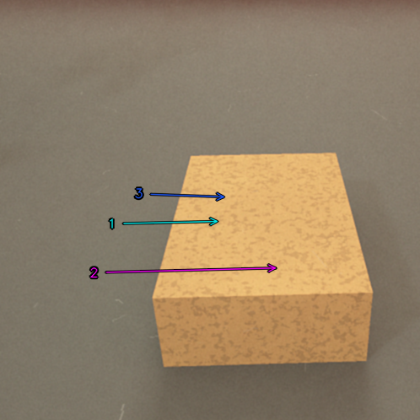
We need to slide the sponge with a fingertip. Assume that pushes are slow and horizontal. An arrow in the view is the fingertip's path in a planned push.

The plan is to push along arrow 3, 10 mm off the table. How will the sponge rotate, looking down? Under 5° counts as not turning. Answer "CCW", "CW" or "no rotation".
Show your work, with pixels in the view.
The push goes from [150, 194] to [223, 196].
In the view, it goes mostly right.
The center of mass is at [264, 241]. Projected to the push's height, it's at [264, 250].
The push's line passes above the center of mass.
Pushing right, above the center of mass, turns it clockwise.
Answer: CW
